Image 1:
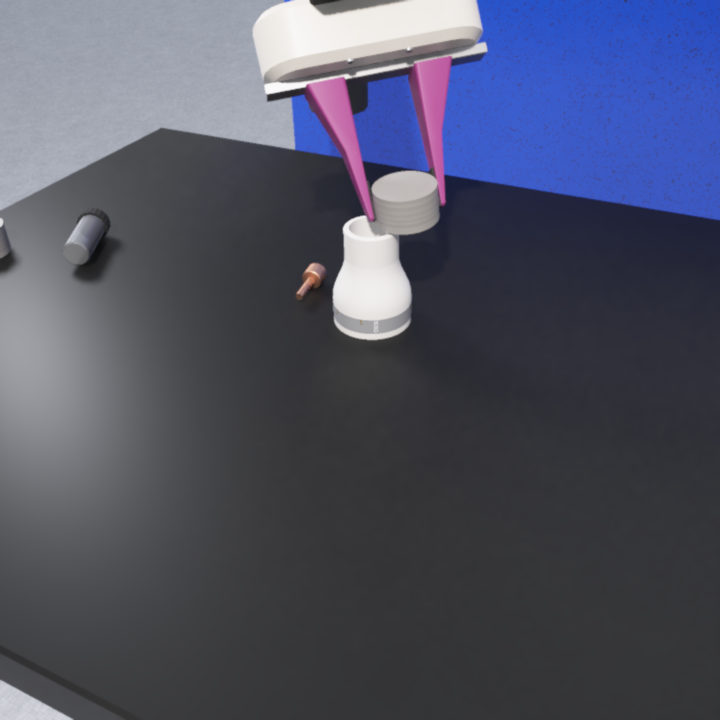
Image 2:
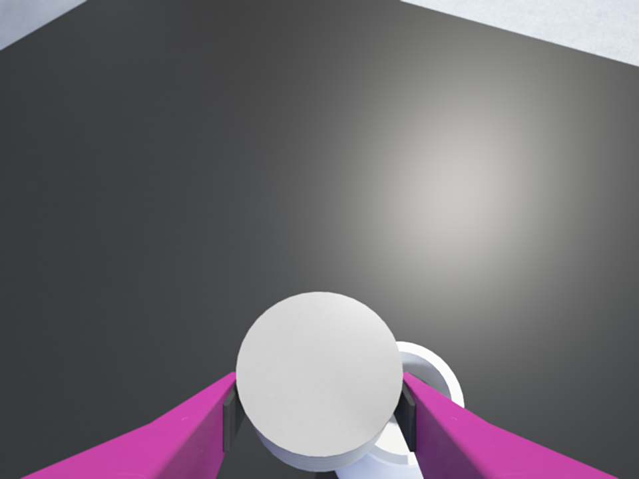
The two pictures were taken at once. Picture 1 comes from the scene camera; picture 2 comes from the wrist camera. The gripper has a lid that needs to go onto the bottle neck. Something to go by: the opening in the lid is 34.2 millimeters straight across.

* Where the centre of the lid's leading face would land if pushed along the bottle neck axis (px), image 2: [320, 396]
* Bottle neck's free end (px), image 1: [371, 227]
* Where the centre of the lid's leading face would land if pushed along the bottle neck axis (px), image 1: [407, 224]
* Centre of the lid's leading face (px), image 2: [319, 392]
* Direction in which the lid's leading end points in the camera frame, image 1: [0.12, 0.78, 0.62]
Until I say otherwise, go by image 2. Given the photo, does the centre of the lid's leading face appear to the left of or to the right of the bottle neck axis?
Left
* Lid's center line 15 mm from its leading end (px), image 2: [319, 374]
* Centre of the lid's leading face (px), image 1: [407, 218]
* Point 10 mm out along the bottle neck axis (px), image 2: [403, 389]
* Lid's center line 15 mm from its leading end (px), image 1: [405, 195]
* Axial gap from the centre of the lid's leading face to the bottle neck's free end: 3.5 mm
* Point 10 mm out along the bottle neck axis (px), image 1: [370, 211]
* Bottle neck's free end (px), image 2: [400, 399]
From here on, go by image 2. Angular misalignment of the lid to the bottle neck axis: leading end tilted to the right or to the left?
Left
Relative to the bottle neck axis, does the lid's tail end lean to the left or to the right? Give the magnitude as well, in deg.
6 deg right
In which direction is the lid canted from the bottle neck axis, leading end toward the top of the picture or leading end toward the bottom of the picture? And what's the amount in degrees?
1 deg down
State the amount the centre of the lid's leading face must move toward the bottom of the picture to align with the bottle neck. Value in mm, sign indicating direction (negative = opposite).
1.4
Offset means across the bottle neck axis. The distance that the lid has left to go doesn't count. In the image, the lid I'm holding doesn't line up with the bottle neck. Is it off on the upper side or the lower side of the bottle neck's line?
upper
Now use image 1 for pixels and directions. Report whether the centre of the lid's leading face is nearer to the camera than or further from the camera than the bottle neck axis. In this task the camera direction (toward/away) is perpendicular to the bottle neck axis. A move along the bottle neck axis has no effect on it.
Further
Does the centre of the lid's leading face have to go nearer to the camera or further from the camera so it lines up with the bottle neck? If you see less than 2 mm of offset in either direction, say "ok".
Nearer
